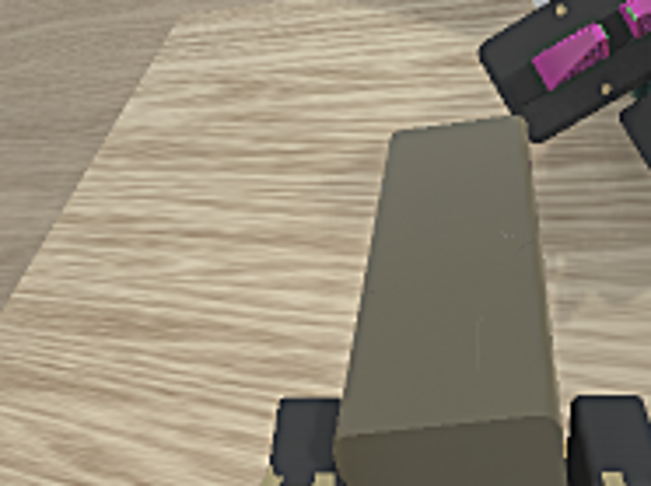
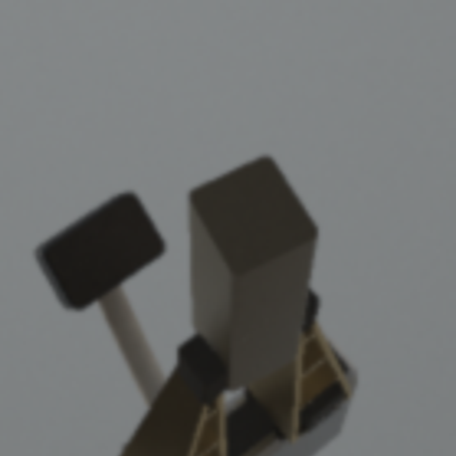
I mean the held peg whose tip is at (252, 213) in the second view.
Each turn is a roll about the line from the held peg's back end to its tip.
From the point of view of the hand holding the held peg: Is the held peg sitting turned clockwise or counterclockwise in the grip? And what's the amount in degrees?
counterclockwise, 10°
